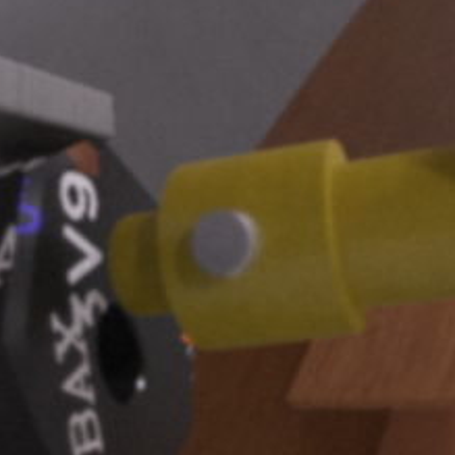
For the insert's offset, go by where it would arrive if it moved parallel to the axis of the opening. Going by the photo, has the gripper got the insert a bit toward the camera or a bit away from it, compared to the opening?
A bit toward the camera, 5 mm.
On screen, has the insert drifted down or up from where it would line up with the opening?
Up
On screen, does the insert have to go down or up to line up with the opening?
Down
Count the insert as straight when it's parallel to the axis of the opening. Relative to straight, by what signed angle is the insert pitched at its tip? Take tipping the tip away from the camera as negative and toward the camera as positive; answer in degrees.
-2°
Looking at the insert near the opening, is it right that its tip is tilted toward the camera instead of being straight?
No
